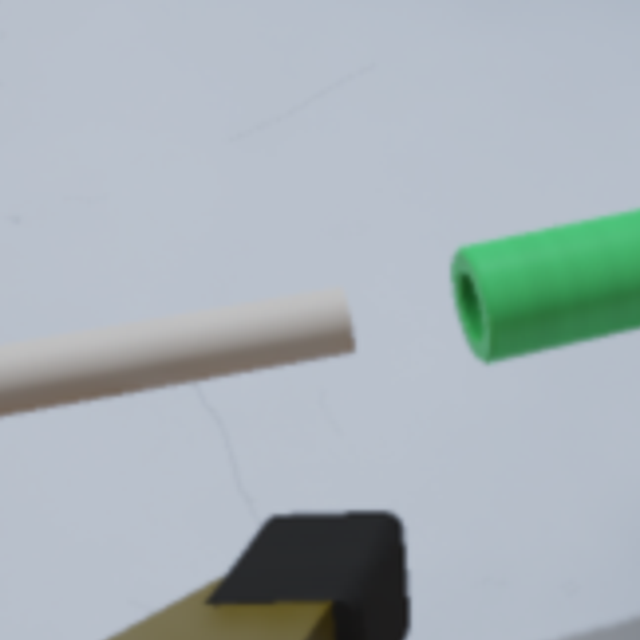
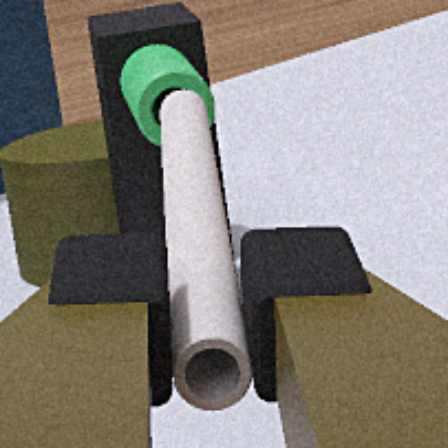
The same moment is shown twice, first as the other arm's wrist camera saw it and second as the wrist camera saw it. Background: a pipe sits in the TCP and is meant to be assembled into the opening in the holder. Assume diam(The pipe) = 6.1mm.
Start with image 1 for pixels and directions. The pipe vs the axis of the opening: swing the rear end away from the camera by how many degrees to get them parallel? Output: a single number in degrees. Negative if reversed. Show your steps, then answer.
If it were straight, the pipe would be seen about 78° from end-on
It's seen about 83° from end-on
Its rear end leans 83 - 78 = 5° away from the camera, so its tip points toward the camera
So: -5
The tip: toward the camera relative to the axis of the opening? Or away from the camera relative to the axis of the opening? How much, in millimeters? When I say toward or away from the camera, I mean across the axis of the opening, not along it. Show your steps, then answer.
Tip at [347, 320], opening at [469, 306]
Gap along the axis ≈ 11.4 mm
Pushed straight in, it lands at [469, 293]
Its miss has a component of 2.9 px toward the camera
Scale that way ≈ 2.88 px/mm
Offset = 2.9 / 2.88 = 1.0 mm
So: Toward, 1.0 mm
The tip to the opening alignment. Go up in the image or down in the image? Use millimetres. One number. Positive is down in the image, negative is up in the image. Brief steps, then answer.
Tip at [347, 320], opening at [469, 306]
Gap along the axis ≈ 11.4 mm
Pushed straight in, it lands at [469, 293]
Its miss has a component of 13.2 px up in the image
Scale that way ≈ 11.03 px/mm
Offset = 13.2 / 11.03 = 1.2 mm
So: 1.2
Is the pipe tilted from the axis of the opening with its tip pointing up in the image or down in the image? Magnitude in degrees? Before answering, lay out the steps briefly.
Tip at [347, 320]
20 mm back along its center line: [114, 361]
If it were straight, that would be at [118, 370]
The difference has a component of 10.1 px up in the image
At about 11.71 px/mm, that's 10.1 / 11.71 = 0.9 mm
Its rear end leans asin(0.9 / 20) = 3° that way, so its tip points down in the image
So: Down, 3 degrees
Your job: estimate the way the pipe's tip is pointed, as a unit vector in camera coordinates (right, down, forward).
[0.93, -0.19, 0.31]
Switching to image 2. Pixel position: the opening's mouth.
[175, 110]
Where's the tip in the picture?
[183, 112]
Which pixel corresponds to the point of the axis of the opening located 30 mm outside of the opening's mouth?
[202, 151]
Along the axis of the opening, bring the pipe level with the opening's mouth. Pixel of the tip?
[174, 98]
